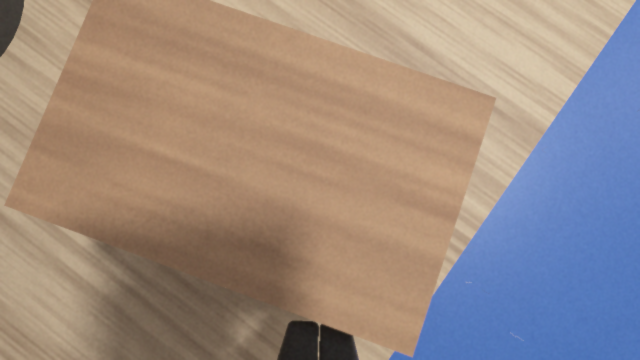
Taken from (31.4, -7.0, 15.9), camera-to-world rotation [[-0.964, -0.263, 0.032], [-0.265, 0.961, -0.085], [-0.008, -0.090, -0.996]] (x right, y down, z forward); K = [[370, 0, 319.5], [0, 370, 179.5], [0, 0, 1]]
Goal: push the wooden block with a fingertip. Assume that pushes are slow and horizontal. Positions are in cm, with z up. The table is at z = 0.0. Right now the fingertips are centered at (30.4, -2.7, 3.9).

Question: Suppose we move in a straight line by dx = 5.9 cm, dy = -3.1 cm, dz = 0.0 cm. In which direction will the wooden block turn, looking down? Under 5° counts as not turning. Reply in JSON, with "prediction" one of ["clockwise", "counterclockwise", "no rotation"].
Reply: {"prediction": "clockwise"}
